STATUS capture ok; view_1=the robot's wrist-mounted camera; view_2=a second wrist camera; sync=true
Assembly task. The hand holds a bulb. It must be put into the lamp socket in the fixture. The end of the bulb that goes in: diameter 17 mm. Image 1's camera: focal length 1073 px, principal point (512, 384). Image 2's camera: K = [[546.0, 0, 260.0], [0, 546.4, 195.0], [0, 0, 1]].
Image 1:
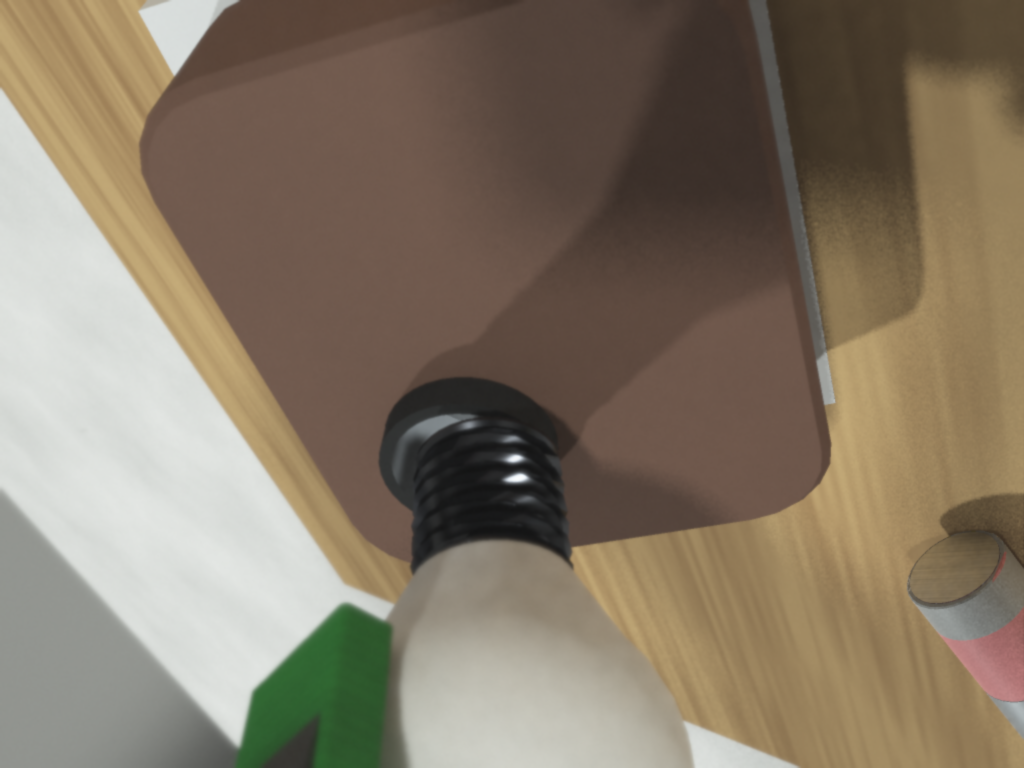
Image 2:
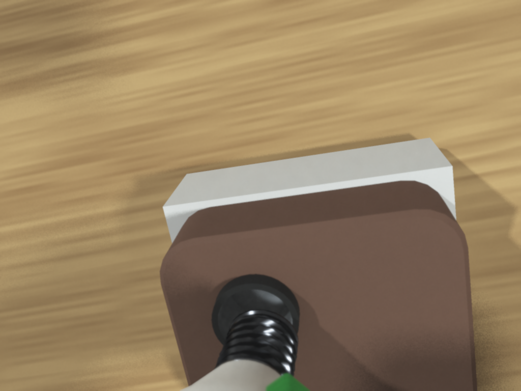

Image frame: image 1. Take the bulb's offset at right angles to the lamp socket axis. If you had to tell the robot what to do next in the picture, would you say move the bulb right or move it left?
I'd say move it left.

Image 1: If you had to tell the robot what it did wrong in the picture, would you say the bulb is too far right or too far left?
I'd say it's too far right.

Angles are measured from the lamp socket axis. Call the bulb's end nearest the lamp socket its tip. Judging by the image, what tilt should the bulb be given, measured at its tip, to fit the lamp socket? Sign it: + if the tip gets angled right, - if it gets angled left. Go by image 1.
7.5°

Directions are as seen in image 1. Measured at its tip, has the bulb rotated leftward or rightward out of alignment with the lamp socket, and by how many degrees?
Leftward, 7.5°

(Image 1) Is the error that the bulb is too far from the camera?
No

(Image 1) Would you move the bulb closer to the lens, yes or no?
No

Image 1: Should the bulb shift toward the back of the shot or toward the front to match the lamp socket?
Toward the back

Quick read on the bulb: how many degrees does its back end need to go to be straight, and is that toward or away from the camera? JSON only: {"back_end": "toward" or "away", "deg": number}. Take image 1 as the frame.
{"back_end": "toward", "deg": 3.3}
